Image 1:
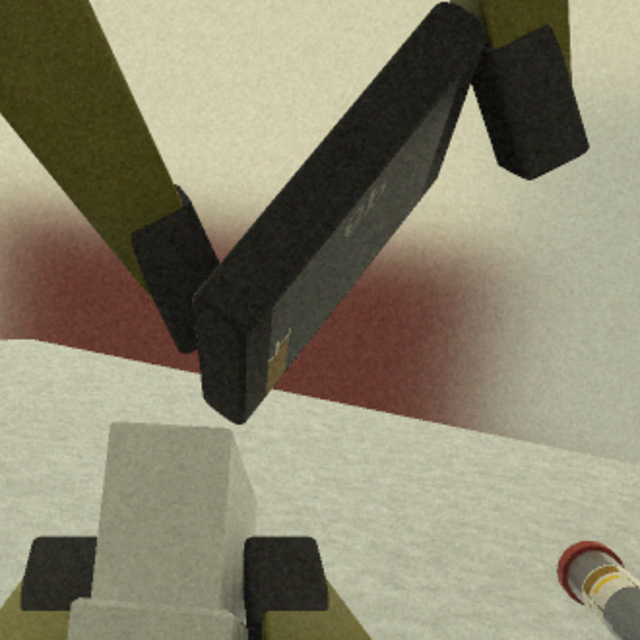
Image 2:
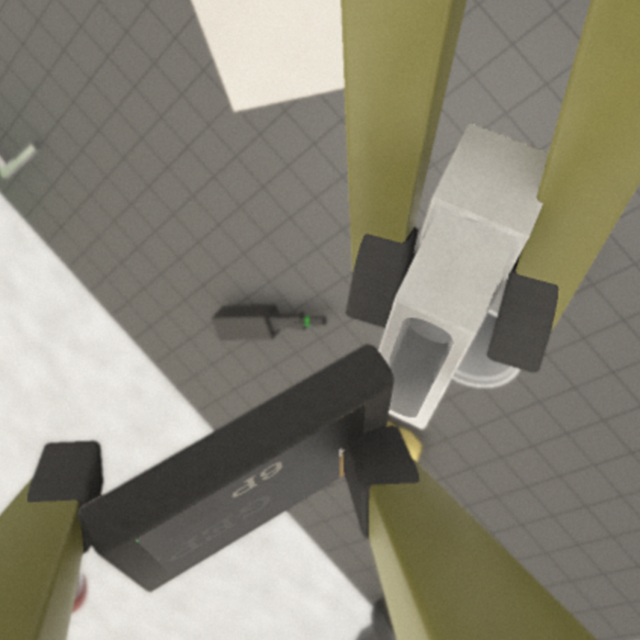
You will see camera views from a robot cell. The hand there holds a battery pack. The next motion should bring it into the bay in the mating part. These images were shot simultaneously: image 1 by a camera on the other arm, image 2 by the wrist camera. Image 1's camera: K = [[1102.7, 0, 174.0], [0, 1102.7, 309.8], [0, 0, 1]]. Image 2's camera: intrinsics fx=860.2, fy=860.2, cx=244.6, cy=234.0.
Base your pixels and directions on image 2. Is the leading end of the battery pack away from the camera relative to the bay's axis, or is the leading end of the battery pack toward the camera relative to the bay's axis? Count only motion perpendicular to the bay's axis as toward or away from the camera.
Toward
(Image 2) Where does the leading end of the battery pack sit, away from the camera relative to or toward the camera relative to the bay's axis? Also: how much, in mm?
7 mm toward
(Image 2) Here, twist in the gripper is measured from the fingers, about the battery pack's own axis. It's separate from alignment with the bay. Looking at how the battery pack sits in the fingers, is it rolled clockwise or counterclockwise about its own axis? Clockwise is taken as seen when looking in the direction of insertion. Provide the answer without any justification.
Counterclockwise
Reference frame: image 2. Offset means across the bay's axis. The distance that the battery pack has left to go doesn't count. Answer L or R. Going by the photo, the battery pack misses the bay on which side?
L
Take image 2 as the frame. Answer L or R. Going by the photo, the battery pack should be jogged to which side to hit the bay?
R
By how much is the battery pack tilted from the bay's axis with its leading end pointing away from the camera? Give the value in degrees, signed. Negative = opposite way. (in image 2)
-6
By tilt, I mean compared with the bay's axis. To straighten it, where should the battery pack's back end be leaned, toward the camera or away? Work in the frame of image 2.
It should be leaned toward the camera.
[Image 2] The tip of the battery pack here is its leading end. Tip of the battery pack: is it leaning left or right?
Right.
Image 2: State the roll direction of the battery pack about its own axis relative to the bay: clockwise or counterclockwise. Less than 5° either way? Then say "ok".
ok
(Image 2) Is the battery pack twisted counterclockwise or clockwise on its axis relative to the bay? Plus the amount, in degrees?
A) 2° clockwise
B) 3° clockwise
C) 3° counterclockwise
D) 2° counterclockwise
C
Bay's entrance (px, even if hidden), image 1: (195, 465)
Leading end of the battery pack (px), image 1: (218, 371)
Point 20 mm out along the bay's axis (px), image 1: (208, 306)
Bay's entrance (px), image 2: (410, 372)
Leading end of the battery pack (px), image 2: (377, 402)
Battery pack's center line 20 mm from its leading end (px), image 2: (265, 468)
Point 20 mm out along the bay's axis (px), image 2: (361, 480)
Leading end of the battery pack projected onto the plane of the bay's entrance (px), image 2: (401, 349)
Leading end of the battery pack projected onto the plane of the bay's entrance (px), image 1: (211, 455)
